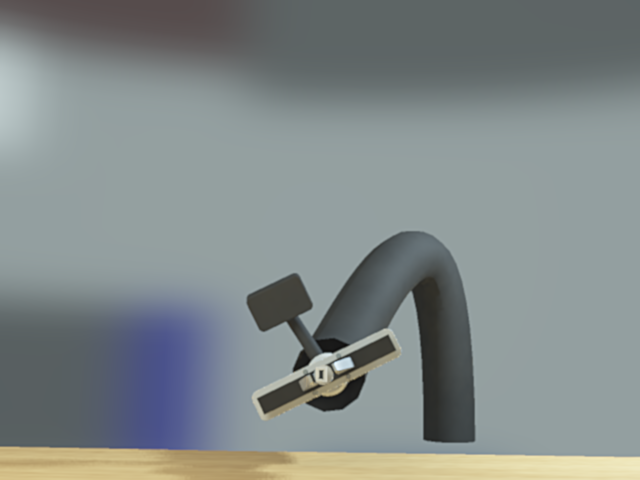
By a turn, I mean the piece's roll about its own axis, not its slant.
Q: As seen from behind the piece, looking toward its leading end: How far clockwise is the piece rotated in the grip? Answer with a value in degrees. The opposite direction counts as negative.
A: -27
